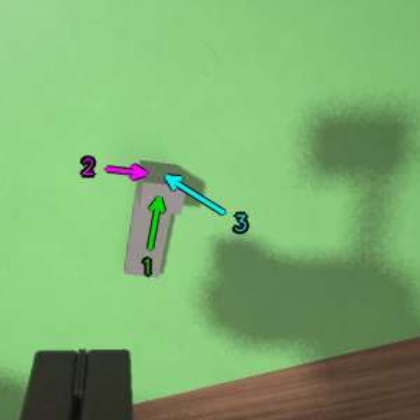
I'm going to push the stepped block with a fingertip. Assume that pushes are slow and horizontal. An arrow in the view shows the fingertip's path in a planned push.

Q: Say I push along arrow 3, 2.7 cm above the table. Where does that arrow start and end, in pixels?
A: From (223, 212) to (167, 177)

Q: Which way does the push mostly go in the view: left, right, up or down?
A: left

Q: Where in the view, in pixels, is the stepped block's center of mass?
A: (153, 209)

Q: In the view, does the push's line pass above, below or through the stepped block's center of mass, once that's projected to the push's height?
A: Above it

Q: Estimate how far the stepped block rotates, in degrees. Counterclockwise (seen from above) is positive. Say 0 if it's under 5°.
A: 33
